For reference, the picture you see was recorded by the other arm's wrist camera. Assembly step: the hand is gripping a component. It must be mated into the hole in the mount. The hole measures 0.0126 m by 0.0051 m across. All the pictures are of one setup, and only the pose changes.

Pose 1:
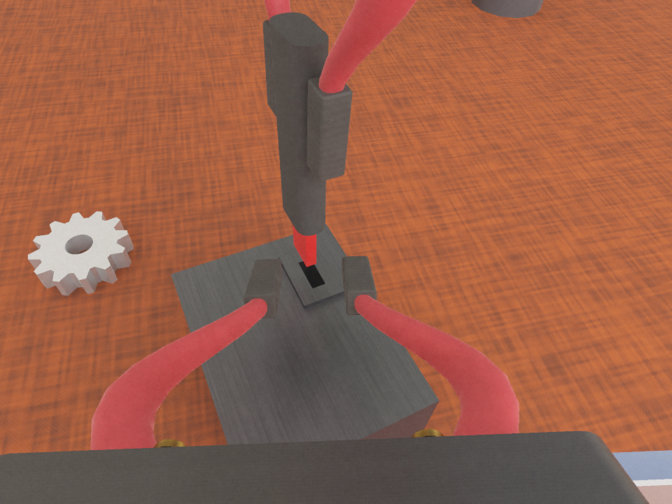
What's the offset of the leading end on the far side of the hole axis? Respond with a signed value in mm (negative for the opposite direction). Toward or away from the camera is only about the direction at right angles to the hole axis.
-1.2

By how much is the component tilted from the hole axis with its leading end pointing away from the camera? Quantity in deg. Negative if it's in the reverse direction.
-2.2

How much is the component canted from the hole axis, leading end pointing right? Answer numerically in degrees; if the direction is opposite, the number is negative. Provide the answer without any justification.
1.0

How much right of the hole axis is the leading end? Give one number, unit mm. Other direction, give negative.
-2.4
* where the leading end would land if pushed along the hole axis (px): [304, 275]

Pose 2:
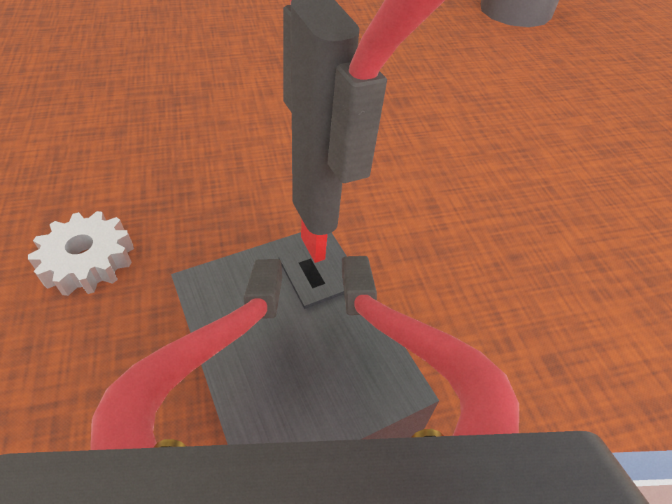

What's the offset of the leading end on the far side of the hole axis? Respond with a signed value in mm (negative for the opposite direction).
-5.5

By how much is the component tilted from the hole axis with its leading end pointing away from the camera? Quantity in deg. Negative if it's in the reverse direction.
3.5

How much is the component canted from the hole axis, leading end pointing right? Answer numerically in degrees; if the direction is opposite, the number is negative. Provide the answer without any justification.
-1.1

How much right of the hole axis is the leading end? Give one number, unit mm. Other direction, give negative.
0.3
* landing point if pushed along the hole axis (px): [312, 285]

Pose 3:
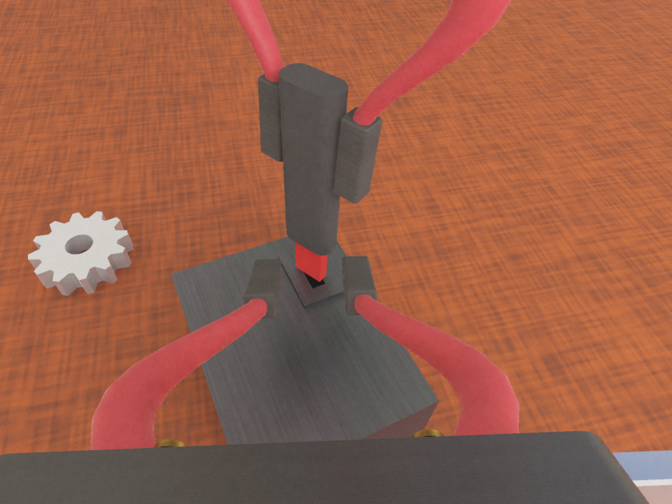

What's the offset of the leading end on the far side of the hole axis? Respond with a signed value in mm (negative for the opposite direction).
0.6

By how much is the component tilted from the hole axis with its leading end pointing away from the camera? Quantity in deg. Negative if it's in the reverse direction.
0.0

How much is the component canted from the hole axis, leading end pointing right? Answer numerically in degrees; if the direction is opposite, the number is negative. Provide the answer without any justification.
0.0

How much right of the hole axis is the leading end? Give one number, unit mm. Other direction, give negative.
-0.3
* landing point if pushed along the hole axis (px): [310, 271]

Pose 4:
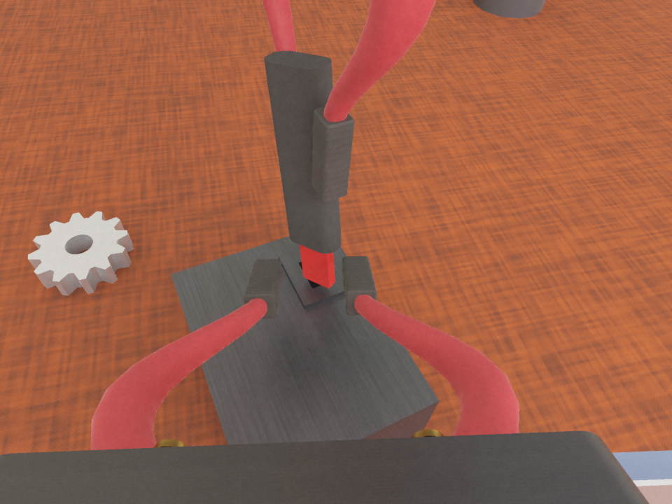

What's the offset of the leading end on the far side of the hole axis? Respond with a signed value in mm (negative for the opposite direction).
-5.2

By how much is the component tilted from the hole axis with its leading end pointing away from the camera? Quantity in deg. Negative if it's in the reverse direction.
-9.7

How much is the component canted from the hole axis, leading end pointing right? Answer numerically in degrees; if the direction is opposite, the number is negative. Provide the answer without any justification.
5.5

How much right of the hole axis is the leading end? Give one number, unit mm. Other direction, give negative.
2.8
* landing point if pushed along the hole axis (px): [319, 284]

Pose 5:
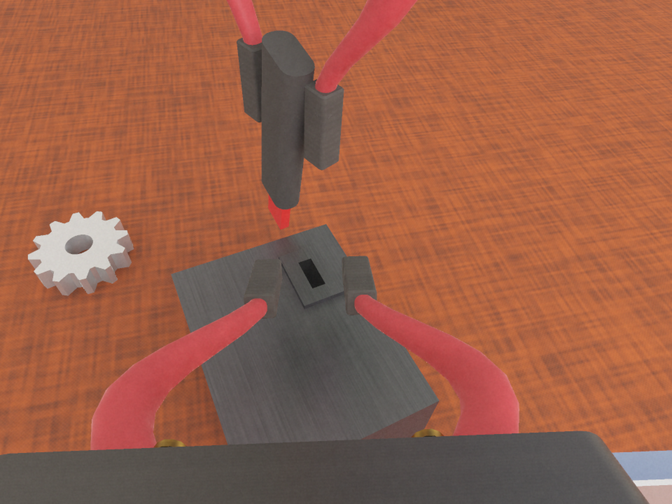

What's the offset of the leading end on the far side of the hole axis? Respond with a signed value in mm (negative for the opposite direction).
26.2

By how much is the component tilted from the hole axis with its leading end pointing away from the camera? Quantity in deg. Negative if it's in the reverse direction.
9.9

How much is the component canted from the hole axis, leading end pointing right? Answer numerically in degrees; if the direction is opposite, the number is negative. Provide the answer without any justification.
-4.4

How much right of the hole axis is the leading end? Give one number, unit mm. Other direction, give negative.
-11.8
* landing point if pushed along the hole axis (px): [278, 220]

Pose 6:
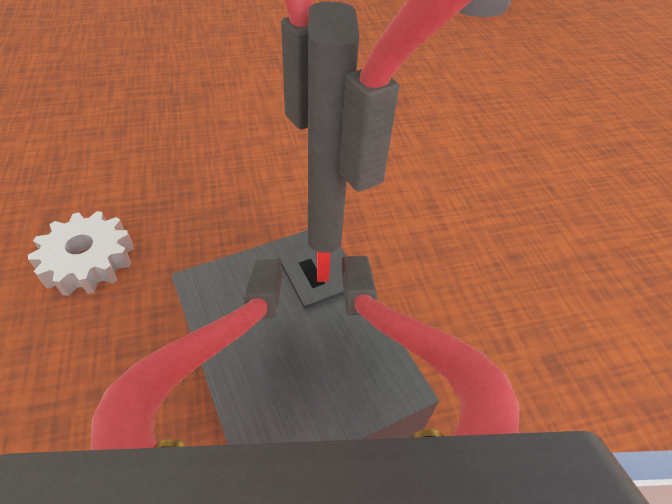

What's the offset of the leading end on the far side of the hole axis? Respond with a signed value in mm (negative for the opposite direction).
-13.1

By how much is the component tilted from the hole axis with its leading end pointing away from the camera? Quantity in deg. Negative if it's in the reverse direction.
0.0

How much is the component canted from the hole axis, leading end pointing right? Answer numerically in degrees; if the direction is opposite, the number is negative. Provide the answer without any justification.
0.0

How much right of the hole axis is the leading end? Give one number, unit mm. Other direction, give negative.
3.6
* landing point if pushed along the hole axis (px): [321, 304]
